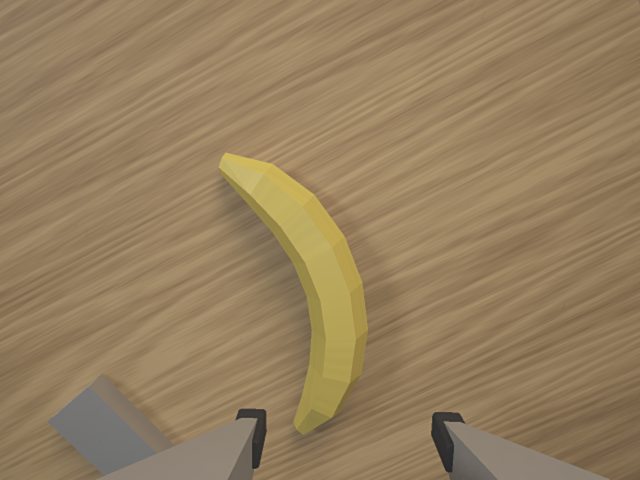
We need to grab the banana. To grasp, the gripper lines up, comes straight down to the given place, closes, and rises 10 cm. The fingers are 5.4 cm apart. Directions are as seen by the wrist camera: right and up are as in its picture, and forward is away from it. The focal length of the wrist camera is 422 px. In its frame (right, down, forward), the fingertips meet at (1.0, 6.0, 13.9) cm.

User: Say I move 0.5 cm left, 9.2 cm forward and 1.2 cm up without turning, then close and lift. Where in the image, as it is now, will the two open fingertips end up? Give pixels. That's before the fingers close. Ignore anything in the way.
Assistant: (279, 327) and (378, 329)

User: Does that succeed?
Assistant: Yes.

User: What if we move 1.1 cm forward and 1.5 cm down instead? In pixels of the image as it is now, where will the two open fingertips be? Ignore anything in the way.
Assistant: (270, 450) and (423, 453)
